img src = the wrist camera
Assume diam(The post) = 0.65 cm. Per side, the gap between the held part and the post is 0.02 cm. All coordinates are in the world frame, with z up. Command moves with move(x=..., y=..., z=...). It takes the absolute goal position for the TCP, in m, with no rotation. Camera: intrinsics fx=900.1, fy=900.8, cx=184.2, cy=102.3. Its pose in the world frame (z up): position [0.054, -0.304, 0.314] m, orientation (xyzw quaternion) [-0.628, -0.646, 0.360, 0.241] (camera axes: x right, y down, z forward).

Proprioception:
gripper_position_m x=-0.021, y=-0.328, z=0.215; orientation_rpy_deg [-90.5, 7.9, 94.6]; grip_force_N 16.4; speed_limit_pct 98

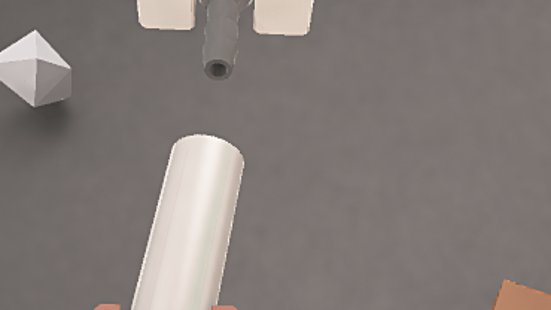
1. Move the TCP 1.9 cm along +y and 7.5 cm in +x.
move(x=0.054, y=-0.309, z=0.215)
